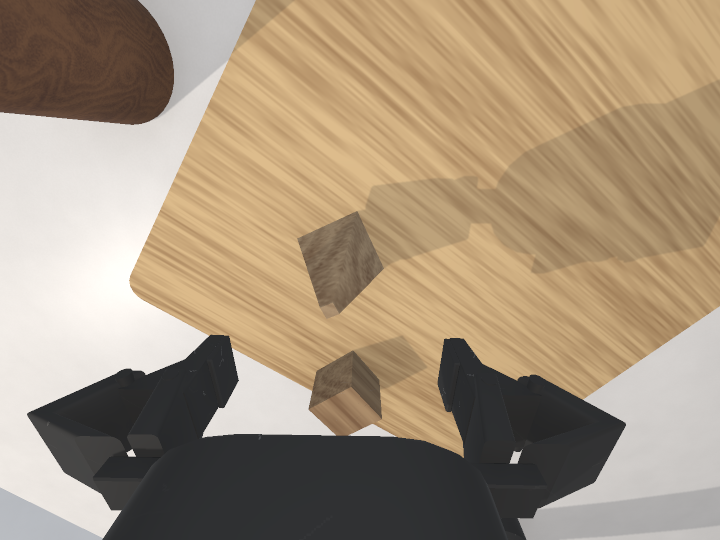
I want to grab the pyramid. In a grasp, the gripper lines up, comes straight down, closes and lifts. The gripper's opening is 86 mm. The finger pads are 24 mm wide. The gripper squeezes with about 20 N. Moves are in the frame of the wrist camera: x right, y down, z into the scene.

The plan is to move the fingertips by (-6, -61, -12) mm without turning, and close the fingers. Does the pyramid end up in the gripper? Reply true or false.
false

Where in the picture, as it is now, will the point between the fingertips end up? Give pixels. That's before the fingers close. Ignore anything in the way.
(317, 206)

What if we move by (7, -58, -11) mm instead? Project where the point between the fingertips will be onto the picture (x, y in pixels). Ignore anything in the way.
(352, 217)
